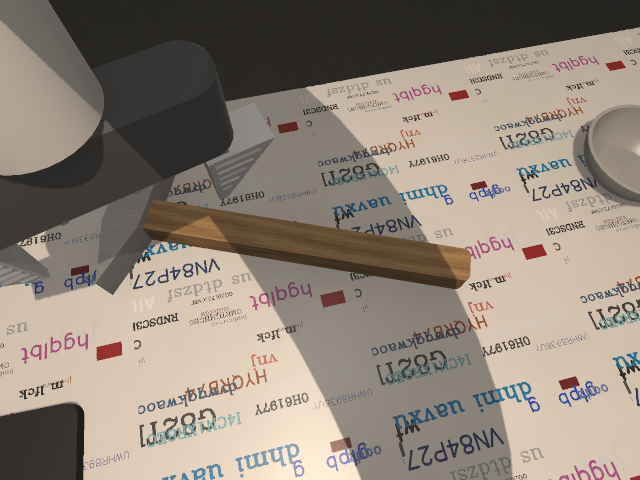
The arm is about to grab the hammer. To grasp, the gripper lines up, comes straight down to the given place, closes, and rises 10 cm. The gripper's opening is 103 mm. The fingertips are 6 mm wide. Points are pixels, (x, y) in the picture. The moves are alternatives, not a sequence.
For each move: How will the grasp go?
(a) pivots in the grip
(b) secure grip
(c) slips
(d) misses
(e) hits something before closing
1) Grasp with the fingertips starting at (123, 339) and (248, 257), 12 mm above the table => e
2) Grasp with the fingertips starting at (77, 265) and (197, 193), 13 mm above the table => c
